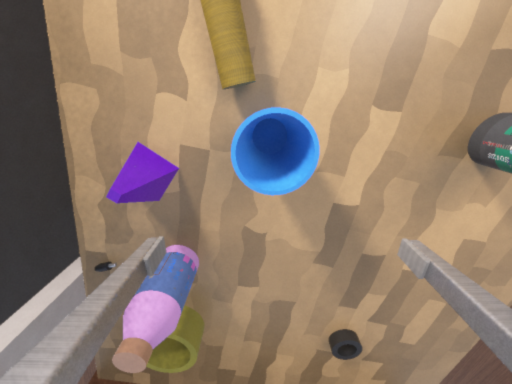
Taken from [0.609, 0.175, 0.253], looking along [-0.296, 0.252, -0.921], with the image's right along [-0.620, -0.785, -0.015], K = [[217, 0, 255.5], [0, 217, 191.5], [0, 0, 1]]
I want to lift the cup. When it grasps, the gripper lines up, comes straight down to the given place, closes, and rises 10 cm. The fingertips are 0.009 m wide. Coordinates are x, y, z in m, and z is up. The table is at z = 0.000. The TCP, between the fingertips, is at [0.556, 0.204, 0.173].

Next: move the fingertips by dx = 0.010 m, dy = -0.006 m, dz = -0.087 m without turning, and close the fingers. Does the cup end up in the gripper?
Yes

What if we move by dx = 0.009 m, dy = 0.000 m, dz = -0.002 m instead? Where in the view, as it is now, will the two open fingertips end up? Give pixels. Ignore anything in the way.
[152, 227] and [386, 228]

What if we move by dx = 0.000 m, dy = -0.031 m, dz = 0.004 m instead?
[215, 210] and [481, 211]
